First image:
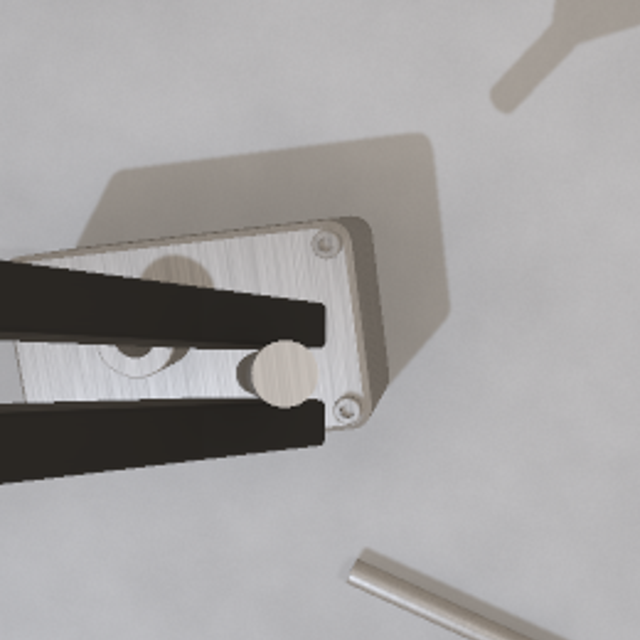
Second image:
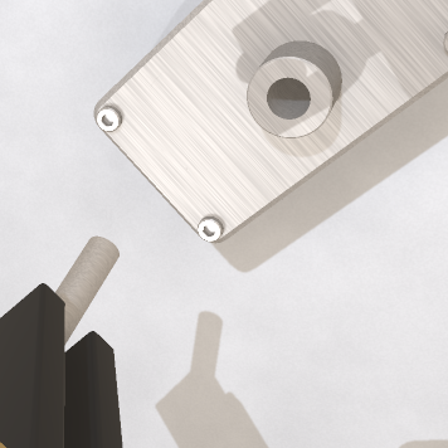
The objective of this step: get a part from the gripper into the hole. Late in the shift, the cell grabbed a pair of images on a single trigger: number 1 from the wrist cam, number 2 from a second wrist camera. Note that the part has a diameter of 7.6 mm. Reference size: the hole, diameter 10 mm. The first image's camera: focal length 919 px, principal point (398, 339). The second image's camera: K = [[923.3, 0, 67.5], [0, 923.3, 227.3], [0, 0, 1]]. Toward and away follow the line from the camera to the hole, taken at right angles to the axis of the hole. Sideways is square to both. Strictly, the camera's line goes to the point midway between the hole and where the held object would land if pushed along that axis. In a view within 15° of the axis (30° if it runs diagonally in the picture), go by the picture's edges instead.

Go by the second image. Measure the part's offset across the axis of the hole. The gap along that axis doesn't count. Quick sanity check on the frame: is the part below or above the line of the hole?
Below
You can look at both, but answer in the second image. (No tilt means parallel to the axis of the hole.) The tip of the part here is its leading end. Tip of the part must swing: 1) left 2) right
1
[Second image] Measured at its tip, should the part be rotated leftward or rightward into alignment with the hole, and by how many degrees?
Leftward, 6°
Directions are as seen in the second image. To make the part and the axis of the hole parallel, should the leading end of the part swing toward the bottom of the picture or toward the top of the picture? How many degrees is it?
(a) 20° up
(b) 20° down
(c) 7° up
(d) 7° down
b
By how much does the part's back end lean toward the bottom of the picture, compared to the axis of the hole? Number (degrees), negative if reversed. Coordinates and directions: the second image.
20
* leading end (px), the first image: (256, 373)
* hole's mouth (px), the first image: (133, 336)
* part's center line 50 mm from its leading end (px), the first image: (275, 373)
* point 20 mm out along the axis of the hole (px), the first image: (96, 352)
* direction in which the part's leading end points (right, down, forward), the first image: [-0.20, 0.04, 0.98]
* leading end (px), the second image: (104, 248)
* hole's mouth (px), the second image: (288, 98)
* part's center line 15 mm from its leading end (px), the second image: (72, 298)
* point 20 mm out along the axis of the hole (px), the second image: (269, 128)
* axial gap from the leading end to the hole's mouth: 38.7 mm
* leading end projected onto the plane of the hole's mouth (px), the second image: (159, 180)
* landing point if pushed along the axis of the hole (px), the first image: (301, 339)
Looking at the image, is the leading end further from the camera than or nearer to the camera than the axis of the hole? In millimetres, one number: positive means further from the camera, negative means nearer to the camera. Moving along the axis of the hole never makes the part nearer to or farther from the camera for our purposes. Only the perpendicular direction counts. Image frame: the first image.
-34.8
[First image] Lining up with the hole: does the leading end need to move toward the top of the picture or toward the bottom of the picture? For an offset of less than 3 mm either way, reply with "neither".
up
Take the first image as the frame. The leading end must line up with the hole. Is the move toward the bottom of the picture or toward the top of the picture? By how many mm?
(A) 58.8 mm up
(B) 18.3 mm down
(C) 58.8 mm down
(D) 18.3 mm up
D
